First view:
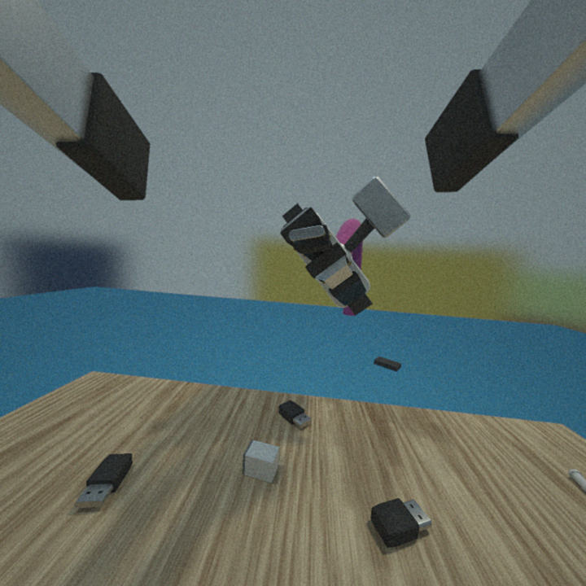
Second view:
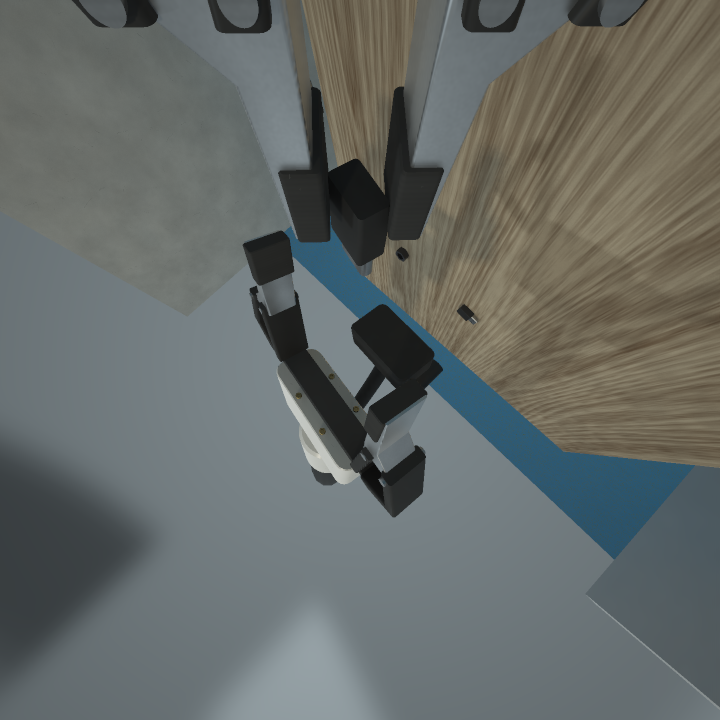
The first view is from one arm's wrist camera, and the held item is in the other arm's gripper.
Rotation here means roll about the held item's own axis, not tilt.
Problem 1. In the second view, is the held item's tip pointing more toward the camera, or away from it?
away

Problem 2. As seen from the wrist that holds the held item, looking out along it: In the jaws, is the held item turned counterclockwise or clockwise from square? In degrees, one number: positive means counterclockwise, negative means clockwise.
29

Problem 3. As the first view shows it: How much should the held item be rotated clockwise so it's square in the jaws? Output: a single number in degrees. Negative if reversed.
-29

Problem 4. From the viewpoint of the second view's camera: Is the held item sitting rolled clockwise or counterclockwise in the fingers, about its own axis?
counterclockwise
